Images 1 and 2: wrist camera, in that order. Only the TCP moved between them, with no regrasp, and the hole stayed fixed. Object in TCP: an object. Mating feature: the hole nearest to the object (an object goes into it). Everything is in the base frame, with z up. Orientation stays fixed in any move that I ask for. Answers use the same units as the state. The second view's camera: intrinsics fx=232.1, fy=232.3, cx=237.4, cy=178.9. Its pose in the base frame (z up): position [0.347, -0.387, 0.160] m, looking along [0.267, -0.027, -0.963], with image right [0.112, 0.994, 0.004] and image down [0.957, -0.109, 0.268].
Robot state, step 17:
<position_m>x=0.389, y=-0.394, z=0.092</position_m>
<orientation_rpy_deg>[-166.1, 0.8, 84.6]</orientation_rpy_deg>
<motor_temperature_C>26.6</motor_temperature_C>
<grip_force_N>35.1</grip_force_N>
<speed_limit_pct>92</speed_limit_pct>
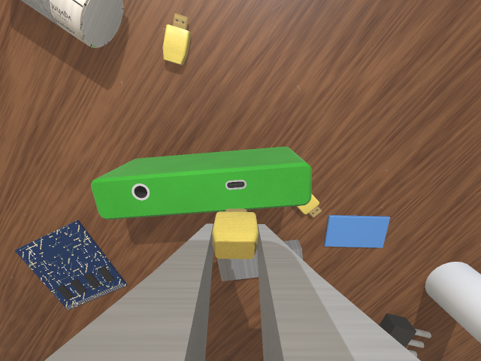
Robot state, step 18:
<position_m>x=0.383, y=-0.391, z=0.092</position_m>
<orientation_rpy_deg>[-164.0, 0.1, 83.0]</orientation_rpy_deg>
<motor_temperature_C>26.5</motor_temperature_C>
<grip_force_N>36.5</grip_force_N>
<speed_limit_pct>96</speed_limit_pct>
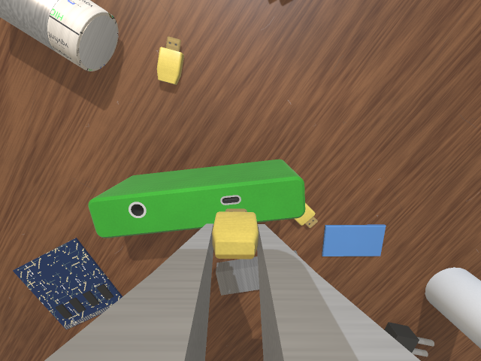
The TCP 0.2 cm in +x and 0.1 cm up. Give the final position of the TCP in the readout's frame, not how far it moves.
x=0.385, y=-0.391, z=0.093

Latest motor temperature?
26.5 C

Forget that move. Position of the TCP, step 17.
x=0.389, y=-0.394, z=0.092
